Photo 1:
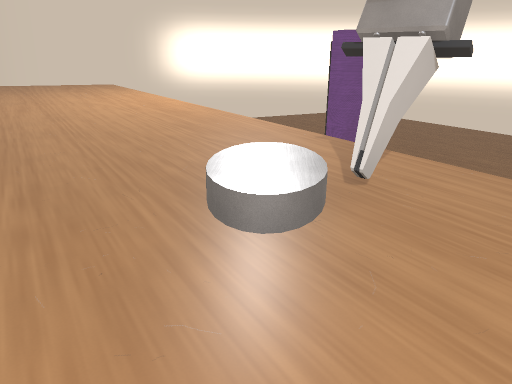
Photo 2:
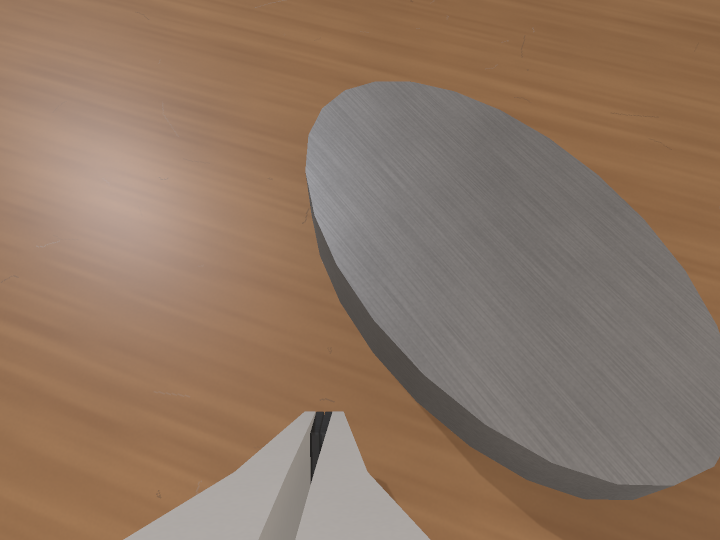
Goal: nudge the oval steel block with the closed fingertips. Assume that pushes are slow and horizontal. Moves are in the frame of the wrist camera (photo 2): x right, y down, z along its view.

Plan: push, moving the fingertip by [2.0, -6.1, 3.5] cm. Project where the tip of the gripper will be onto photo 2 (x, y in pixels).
[396, 213]

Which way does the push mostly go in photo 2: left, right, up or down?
up

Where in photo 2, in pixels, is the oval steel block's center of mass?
[486, 262]

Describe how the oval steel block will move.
It slides, and turns clockwise by about 25° (seen from above).

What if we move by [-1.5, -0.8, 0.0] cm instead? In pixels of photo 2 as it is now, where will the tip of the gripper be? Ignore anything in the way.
[263, 413]

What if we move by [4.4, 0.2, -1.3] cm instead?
[513, 472]

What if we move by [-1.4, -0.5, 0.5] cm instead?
[272, 418]

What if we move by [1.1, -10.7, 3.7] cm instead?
[366, 68]
